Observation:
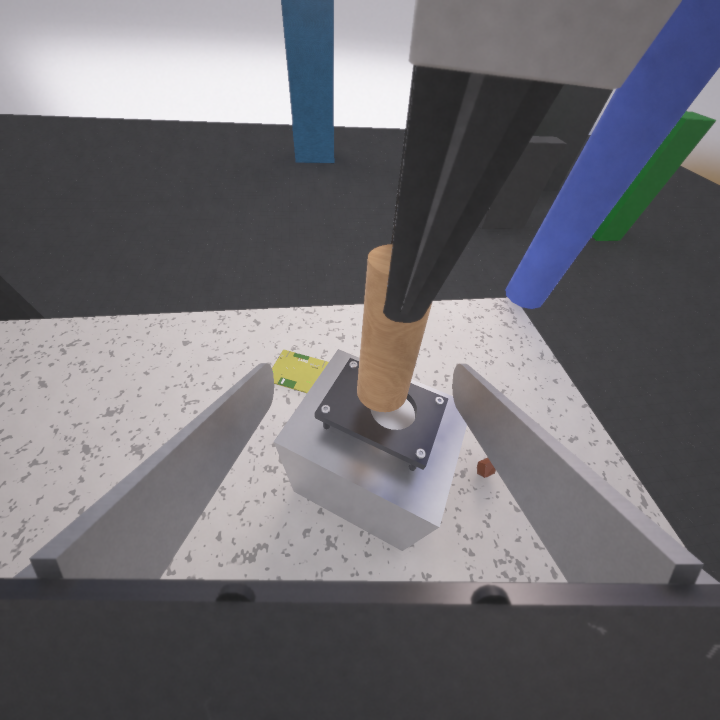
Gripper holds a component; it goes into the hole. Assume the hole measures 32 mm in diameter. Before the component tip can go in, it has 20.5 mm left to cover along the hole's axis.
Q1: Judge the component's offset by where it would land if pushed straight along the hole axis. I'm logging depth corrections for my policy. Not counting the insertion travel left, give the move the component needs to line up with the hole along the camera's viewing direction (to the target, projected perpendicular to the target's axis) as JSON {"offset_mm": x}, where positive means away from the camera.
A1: {"offset_mm": 3.3}

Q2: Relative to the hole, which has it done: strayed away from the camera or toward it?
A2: toward

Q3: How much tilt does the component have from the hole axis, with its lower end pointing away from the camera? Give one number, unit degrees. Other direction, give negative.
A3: -7

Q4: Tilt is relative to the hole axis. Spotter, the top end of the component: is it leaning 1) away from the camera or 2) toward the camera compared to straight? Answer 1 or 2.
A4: 1

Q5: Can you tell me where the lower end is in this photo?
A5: (381,391)

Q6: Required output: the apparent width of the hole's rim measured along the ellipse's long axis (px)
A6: 48 px

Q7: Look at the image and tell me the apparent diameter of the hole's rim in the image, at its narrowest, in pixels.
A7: 41 px

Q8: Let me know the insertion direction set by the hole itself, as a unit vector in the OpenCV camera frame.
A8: [-0.07, 0.61, 0.79]

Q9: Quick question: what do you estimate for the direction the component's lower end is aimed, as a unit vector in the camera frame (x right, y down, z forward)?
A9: [-0.06, 0.71, 0.70]

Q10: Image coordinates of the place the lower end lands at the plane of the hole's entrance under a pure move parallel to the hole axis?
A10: (378,407)
